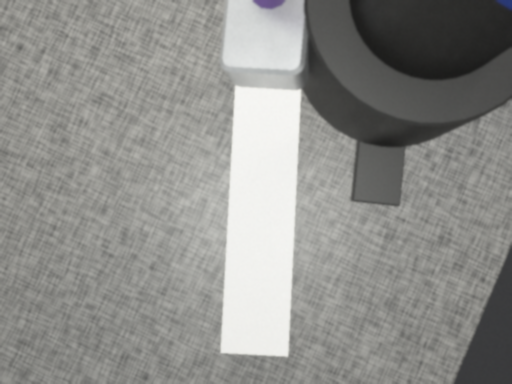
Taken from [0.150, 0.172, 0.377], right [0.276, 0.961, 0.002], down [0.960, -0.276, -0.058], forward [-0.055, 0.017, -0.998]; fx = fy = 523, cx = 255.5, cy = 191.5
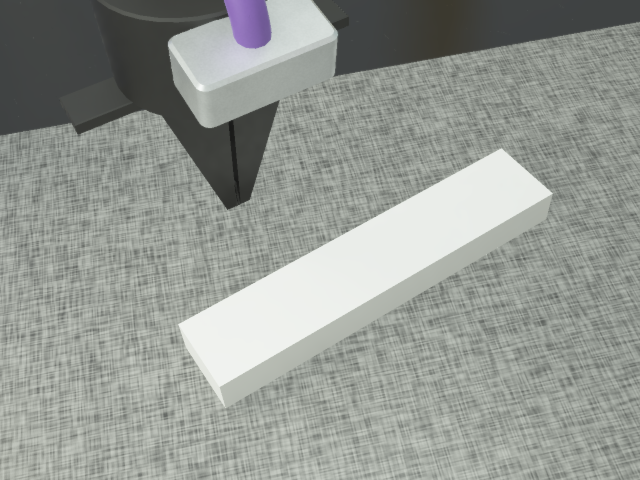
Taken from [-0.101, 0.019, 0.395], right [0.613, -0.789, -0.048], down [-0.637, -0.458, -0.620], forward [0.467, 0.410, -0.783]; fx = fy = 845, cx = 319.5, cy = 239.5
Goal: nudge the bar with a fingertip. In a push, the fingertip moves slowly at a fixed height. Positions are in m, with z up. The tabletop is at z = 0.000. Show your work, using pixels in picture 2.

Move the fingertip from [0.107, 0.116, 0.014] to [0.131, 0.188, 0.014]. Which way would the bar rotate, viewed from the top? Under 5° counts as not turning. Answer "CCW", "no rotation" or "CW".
Center of mass: [374, 268]
Path: [453, 355] to [368, 259]
The line of the push goes through the center of mass.
That leaves almost no lever to turn it.
Answer: no rotation
